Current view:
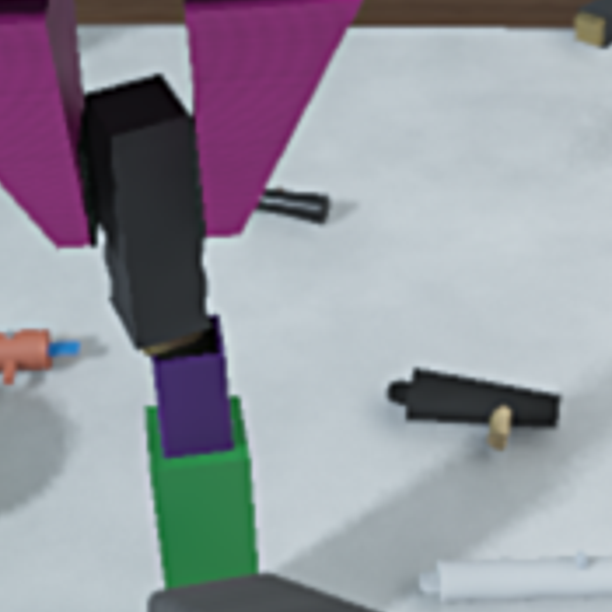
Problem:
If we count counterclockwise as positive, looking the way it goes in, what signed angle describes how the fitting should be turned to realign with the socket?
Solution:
-16°
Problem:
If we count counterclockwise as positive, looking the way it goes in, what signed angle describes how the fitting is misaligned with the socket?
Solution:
16°
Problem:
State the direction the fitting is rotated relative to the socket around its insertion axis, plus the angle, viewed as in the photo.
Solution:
counterclockwise, 16°
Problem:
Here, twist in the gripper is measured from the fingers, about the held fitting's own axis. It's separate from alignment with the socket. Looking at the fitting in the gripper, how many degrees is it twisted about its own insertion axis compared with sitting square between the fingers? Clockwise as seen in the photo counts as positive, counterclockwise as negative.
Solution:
-21°
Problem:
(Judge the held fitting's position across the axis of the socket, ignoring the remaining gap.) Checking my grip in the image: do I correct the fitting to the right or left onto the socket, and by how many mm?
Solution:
Right, 4.8 mm
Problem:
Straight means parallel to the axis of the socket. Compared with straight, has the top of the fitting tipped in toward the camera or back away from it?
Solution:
It has tipped 8 degrees in toward the camera.
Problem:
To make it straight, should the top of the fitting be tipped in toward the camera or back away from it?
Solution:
It should be tipped 8 degrees back away from the camera.
